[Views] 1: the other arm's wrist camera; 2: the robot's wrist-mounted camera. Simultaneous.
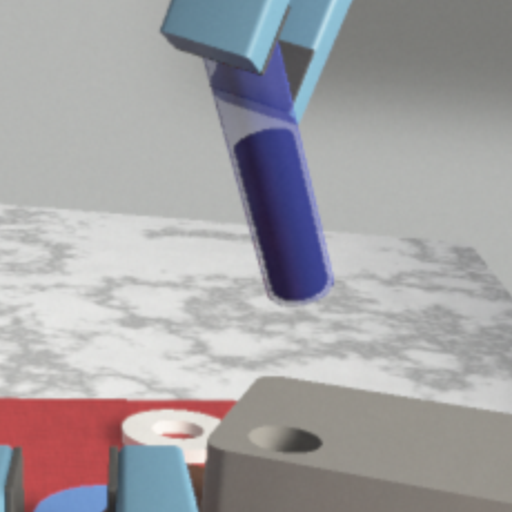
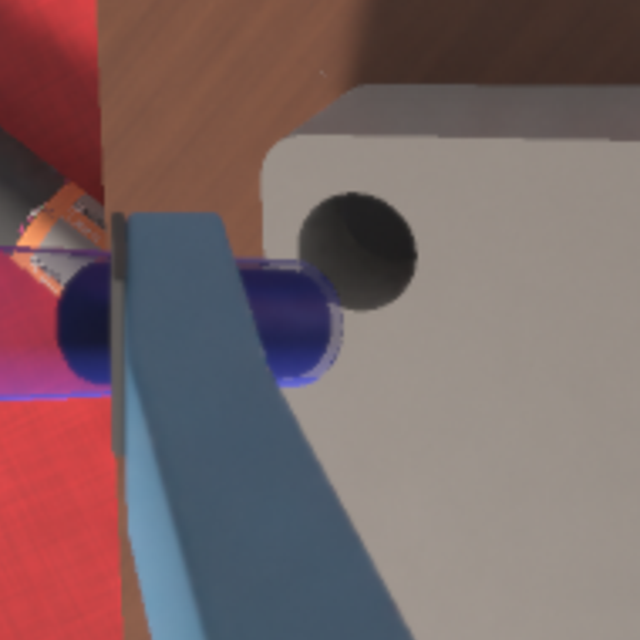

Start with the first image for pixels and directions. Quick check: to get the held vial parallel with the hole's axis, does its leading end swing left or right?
left
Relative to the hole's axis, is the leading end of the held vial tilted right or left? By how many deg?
right, 17°
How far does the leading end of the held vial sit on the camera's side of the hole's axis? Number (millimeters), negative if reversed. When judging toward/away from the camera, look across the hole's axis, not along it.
0
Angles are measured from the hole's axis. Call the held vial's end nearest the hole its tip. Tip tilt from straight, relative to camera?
18° away from the camera.
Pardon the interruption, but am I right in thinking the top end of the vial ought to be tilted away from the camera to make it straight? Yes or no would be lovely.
Yes
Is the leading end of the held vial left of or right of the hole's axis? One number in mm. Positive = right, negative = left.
0
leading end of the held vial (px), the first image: (301, 290)
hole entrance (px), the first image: (285, 439)
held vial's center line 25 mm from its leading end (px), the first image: (276, 192)
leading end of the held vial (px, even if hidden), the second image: (294, 323)
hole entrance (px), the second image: (356, 252)
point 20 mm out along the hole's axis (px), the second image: (325, 288)
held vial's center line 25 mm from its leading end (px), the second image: (170, 322)
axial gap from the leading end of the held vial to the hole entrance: 36 mm
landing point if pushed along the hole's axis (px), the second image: (355, 253)
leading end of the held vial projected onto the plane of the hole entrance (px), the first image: (285, 439)
